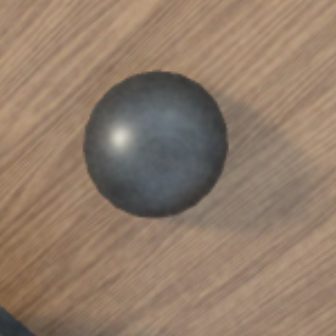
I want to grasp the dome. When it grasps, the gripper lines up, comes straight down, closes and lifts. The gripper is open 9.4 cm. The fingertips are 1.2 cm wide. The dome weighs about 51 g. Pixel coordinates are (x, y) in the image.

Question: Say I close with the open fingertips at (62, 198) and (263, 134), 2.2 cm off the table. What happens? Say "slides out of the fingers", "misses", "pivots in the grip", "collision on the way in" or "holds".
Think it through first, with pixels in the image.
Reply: Way in: clear.
The fingers overlap it by 1.2 cm from their tips.
They meet a corner or a slope.
That's too steep for friction to hold.
Answer: slides out of the fingers
